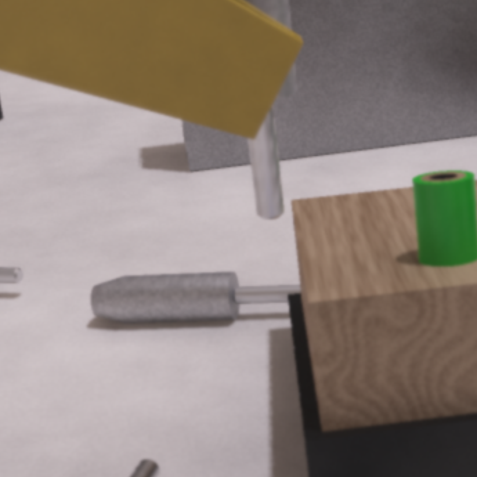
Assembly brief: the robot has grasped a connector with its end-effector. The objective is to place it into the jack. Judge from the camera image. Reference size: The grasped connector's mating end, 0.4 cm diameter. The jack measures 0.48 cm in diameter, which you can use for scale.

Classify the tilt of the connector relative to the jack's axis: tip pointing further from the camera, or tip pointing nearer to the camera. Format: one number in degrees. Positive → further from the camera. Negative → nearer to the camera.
6.2
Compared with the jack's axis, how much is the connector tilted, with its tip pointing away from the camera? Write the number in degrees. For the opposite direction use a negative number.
6.2
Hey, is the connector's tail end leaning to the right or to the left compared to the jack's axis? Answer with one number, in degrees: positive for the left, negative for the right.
-0.8
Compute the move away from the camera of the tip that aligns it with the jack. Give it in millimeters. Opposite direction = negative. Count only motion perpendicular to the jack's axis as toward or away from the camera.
28
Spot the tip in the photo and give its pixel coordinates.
(270, 216)
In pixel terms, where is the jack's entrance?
(443, 176)
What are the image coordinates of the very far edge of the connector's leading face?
(271, 213)
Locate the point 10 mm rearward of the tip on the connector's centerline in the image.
(263, 149)
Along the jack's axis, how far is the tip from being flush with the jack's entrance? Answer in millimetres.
2 mm
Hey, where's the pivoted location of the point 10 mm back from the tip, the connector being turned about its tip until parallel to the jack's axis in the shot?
(262, 147)
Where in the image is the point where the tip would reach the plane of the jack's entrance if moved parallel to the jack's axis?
(272, 232)
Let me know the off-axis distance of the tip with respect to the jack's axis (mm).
39 mm
